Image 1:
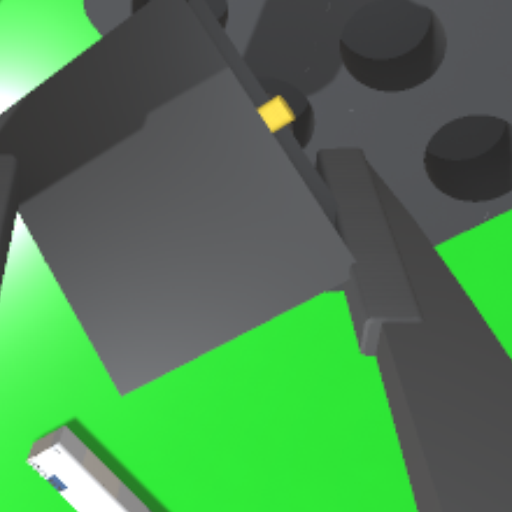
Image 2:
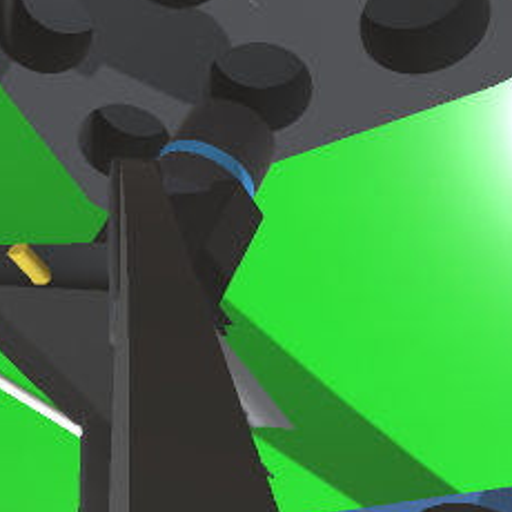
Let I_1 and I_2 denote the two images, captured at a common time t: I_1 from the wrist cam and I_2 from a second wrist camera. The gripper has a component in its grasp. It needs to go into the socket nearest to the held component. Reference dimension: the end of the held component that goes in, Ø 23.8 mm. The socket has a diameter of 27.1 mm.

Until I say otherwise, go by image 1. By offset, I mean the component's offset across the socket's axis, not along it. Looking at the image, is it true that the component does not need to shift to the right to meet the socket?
No
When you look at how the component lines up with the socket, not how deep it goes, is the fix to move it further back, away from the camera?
Yes
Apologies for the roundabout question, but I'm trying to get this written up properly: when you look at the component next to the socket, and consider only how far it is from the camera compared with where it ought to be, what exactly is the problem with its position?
It's too close to the camera
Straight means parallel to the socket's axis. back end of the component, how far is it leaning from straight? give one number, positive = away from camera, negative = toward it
-16°
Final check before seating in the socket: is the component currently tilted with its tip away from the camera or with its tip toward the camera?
It is tilted with its tip 16° away from the camera.
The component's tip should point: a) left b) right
a
